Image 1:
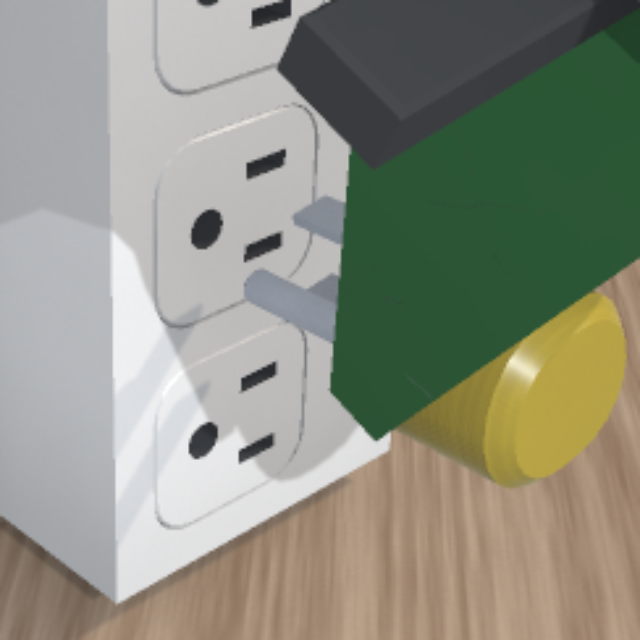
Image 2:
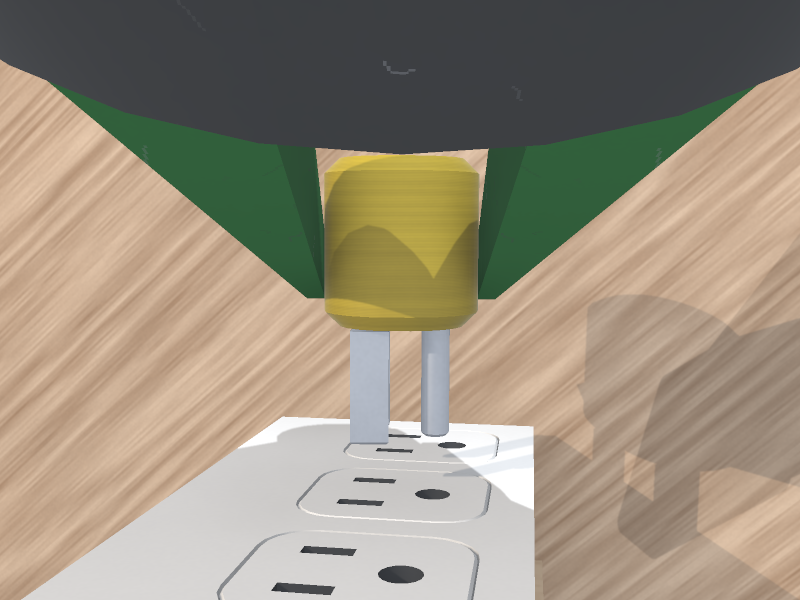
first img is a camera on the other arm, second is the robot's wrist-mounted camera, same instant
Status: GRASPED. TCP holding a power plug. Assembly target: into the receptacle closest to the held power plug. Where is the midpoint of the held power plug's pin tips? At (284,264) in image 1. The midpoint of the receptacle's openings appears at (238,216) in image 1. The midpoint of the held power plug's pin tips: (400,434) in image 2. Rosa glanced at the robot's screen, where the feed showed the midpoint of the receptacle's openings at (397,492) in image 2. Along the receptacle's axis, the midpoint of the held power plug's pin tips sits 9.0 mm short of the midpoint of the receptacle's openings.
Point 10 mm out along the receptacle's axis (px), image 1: (290,241)
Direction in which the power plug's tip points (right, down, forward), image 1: [-0.66, -0.34, 0.67]
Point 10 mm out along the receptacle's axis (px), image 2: (398,433)
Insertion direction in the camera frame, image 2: [-0.01, 1.00, 0.07]
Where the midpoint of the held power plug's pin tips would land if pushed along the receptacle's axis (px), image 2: (400,485)
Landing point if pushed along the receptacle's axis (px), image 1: (238,241)

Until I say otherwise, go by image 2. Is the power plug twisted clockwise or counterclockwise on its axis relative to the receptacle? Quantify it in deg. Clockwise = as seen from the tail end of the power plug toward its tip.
9° counterclockwise

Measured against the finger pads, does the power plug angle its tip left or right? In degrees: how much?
0°

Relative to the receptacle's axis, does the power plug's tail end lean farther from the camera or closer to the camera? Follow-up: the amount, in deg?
1° closer

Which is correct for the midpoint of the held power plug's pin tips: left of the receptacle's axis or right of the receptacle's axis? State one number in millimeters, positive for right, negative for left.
0

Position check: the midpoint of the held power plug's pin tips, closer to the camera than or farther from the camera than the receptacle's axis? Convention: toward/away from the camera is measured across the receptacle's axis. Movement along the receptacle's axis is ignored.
Farther

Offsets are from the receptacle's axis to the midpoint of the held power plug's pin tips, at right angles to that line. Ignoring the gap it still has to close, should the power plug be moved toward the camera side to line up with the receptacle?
Yes
